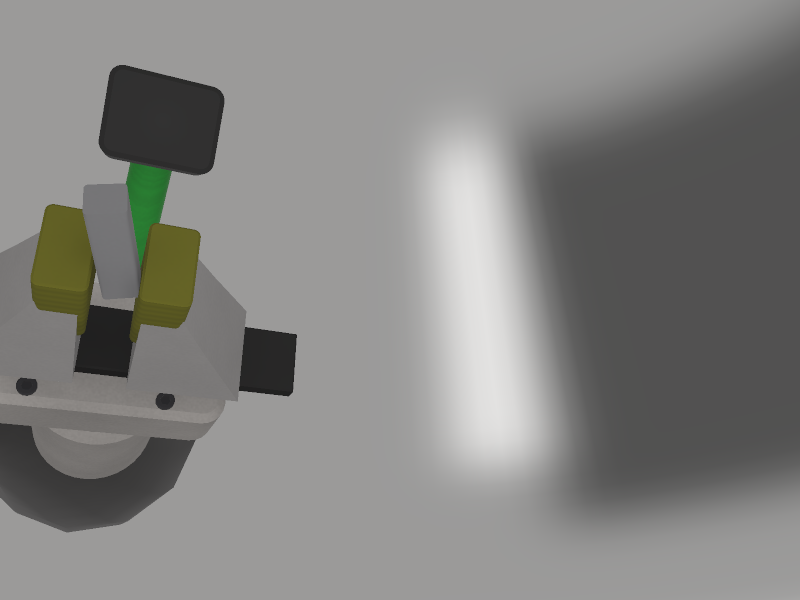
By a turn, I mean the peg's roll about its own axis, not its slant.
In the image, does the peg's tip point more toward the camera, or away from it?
toward
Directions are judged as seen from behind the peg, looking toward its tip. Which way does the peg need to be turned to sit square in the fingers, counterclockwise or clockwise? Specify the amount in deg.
7 deg counterclockwise
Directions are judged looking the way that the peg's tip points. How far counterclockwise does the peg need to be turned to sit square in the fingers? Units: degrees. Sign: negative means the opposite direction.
7
